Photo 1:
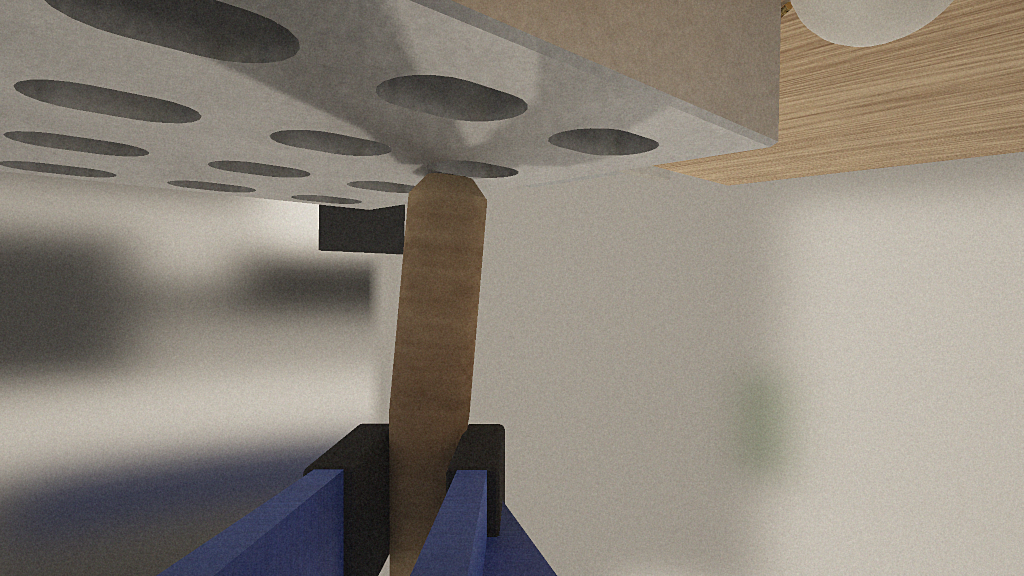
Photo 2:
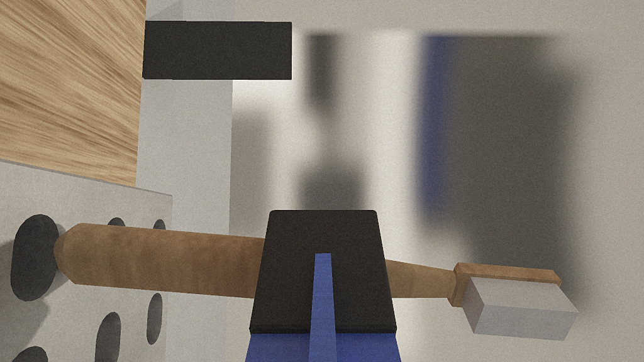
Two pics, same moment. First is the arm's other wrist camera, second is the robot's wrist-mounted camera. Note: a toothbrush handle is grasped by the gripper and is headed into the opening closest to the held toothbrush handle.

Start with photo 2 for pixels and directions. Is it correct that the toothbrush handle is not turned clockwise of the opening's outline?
Yes
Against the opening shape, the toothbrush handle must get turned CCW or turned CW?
CW
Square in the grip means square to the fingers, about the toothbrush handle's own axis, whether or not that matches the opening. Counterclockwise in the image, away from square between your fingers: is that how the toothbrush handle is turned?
No
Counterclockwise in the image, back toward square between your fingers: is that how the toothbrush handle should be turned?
Yes
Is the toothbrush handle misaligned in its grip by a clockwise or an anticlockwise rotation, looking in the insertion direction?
Clockwise
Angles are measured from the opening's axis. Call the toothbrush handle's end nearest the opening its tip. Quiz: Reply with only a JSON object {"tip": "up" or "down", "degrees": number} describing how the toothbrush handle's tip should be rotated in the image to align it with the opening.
{"tip": "down", "degrees": 5}
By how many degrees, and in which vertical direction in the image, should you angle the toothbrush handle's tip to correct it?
5° down
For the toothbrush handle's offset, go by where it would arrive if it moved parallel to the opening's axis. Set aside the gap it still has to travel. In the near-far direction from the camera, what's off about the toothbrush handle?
It's too far from the camera.
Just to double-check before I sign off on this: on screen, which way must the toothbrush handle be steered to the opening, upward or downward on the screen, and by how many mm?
Downward, 1.0 mm
